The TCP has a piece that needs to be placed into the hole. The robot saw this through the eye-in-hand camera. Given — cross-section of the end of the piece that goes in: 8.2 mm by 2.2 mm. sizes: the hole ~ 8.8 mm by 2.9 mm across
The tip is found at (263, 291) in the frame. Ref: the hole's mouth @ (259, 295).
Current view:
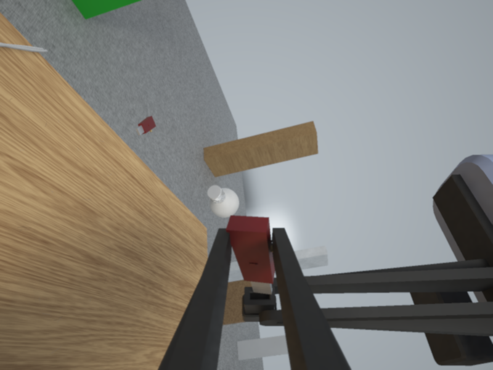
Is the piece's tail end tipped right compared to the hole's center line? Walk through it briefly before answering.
Tip at (263, 291)
30 mm back along its center line: (253, 250)
If it were straight, that would be at (265, 263)
The difference has a component of 11.9 px left
At about 2.73 px/mm, that's 11.9 / 2.73 = 4.4 mm
Its tail end leans asin(4.4 / 30) = 8° that way, so its tip points right
=> no
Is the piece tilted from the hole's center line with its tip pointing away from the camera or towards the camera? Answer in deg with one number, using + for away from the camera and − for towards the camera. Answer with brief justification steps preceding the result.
Tip at (263, 291)
30 mm back along its center line: (253, 250)
If it were straight, that would be at (265, 263)
The difference has a component of 12.1 px away from the camera
At about 2.55 px/mm, that's 12.1 / 2.55 = 4.7 mm
Its tail end leans asin(4.7 / 30) = 9° that way, so its tip points towards the camera
=> -9
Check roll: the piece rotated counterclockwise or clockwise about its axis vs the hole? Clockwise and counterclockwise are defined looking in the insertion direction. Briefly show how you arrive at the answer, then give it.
Across its tip, its midline runs from (254, 290) to (271, 292)
Matched to the hole, that would run from (254, 291) to (271, 290)
So it's rolled about 11° clockwise
=> clockwise
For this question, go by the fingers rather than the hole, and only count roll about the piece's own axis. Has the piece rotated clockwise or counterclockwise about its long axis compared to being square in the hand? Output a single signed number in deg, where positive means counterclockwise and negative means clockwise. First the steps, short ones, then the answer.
Across its tip, its midline runs from (254, 290) to (271, 292)
Square in the fingers, that would run from (254, 291) to (271, 290)
So it's rolled about 12° clockwise
=> -12
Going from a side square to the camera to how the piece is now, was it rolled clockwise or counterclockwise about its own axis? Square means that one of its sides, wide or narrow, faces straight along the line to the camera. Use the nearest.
clockwise
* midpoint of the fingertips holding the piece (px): (251, 238)
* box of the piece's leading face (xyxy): [254, 287, 272, 294]
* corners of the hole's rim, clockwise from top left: (249, 292), (269, 292), (269, 298), (249, 298)
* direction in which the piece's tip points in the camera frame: [0.15, 0.74, 0.65]
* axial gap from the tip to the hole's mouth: 3.9 mm
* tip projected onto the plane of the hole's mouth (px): (262, 294)
